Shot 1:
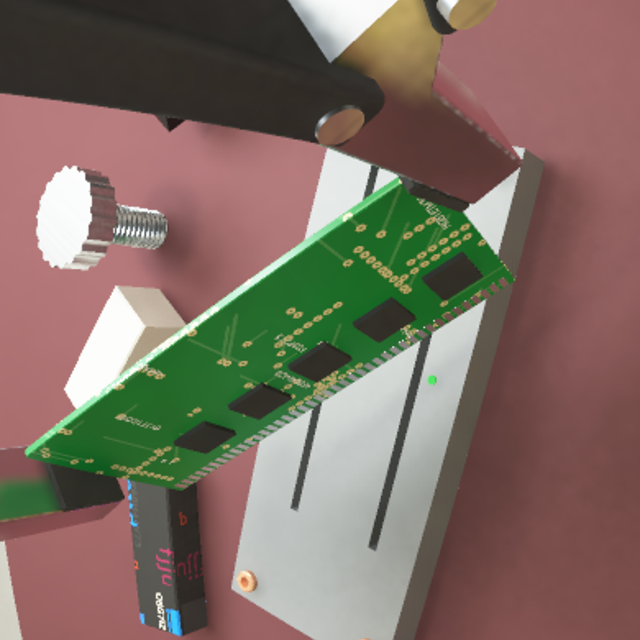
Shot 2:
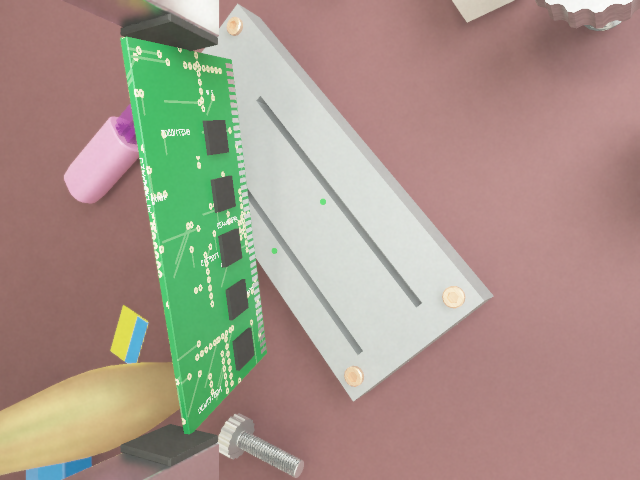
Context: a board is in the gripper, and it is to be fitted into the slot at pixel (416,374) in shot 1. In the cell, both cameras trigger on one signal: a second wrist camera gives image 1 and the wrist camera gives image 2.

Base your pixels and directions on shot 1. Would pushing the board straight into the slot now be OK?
No. Tilt the board's tail end 15.8° toward the bottom of the picture and 6.3° further from the camera, pivoting on its leading end. Turn it 40.2° anticlockwise, as seen from its tail end. Shift the board 2.1 mm toward the top of the picture and 8.1 mm nearer to the camera. Then slide it straight in.
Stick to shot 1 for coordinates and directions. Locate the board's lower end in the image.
[332, 392]
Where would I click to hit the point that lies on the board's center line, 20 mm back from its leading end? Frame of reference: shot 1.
[276, 366]
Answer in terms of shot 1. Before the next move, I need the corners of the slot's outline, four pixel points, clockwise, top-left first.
[459, 187], [469, 189], [377, 546], [369, 542]
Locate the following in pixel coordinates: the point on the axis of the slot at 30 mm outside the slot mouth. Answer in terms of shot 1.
[336, 380]
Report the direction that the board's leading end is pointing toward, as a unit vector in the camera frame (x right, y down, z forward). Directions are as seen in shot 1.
[0.39, 0.28, 0.88]
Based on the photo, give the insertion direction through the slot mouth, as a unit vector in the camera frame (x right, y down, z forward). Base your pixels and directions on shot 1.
[0.48, 0.00, 0.88]
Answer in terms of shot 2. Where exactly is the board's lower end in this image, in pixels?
[248, 214]
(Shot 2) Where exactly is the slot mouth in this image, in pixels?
[282, 242]
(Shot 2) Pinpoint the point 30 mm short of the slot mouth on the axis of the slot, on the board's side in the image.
[220, 243]
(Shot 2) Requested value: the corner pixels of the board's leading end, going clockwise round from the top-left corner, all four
[227, 67], [232, 67], [266, 346], [261, 346]
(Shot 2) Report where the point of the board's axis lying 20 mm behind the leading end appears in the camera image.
[213, 229]
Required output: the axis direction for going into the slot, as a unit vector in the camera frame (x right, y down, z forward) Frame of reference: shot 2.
[0.49, 0.00, 0.87]
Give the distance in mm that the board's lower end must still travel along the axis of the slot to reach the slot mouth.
20.4 mm
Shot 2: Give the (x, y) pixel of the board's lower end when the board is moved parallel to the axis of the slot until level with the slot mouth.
[287, 217]
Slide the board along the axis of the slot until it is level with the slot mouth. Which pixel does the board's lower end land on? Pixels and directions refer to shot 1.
[386, 386]
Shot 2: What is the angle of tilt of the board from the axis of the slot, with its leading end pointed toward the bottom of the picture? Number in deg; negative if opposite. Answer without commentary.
-12.4
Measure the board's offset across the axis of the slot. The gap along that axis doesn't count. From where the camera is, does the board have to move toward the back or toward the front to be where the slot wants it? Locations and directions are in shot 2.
back
